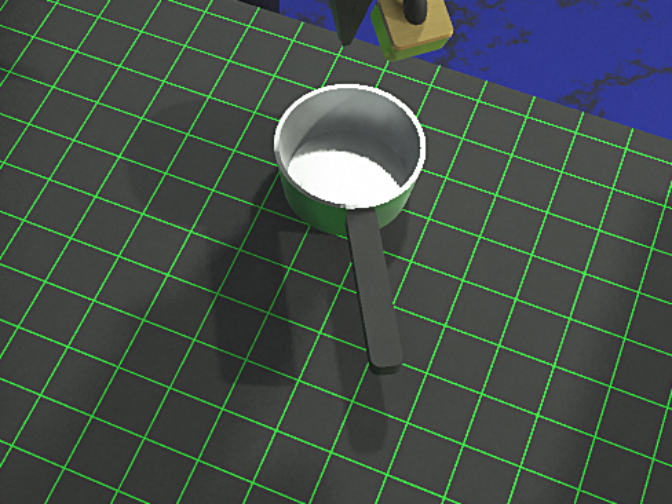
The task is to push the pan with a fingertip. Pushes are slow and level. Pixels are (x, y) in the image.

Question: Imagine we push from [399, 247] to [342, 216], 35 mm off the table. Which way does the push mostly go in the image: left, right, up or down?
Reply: left

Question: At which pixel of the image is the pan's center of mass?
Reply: [349, 178]

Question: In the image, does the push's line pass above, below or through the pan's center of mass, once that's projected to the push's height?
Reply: Below it

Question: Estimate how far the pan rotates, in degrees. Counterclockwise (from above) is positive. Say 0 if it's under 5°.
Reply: -24
